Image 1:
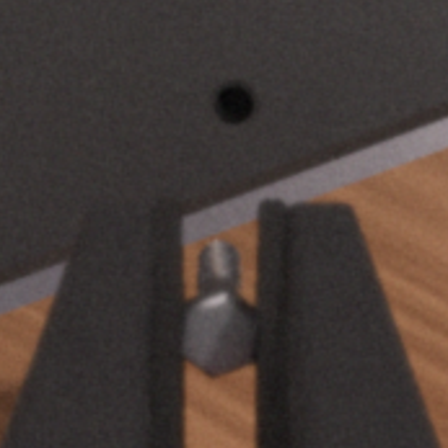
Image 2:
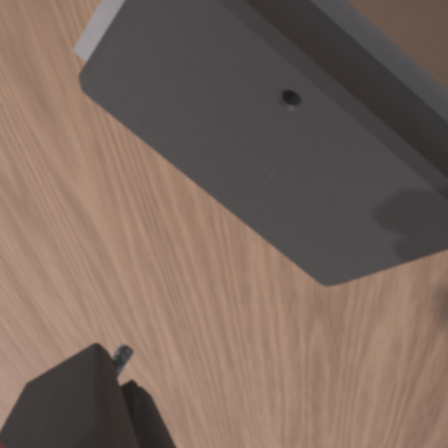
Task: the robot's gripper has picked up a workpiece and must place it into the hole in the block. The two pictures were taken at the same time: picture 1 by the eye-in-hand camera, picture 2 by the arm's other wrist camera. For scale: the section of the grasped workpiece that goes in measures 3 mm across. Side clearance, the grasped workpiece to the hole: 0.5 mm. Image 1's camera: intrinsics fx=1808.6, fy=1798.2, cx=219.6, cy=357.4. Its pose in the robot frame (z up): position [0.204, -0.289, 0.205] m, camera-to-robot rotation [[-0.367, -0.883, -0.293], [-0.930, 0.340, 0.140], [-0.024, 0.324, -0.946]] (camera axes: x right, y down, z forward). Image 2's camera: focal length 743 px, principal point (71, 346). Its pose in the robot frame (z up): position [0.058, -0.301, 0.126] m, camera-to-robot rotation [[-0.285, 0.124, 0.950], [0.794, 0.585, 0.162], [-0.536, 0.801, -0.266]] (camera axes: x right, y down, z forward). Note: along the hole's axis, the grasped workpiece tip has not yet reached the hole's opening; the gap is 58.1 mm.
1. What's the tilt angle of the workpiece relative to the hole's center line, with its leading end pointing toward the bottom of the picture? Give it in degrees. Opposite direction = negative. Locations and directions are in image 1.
0
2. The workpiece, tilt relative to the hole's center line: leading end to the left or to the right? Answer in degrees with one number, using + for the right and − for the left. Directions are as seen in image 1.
-1
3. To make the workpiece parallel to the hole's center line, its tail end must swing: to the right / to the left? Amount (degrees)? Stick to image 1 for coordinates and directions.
left, 1°
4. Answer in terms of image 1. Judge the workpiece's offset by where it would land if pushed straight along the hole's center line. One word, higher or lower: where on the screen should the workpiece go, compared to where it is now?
lower
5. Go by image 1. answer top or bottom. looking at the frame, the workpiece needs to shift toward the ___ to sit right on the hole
bottom
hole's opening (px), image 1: (233, 106)
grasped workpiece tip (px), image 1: (219, 260)
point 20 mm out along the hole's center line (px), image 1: (229, 150)
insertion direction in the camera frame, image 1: [0.02, -0.32, 0.95]
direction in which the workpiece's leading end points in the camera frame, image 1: [0.00, -0.32, 0.95]
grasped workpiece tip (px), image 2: (127, 348)
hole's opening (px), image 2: (289, 100)
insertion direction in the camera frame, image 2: [0.54, -0.80, 0.27]
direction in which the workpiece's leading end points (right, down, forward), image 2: [0.55, -0.79, 0.28]
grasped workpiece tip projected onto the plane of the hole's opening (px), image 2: (286, 101)
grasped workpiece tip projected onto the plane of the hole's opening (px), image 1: (233, 99)
